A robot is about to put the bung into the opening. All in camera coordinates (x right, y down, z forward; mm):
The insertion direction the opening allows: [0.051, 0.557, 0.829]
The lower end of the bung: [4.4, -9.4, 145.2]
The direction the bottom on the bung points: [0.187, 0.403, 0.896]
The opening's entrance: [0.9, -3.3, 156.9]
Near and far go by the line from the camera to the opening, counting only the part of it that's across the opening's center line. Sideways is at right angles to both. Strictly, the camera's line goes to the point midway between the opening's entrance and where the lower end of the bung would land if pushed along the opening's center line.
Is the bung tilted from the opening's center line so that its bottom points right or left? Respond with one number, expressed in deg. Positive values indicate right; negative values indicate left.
8

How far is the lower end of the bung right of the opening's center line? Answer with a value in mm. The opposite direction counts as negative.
4.0

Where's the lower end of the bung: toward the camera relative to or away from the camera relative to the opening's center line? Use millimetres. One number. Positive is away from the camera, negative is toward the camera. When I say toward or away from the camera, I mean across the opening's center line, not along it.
-1.6

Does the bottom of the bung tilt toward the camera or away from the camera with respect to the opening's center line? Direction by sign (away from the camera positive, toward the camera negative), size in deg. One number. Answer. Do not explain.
9
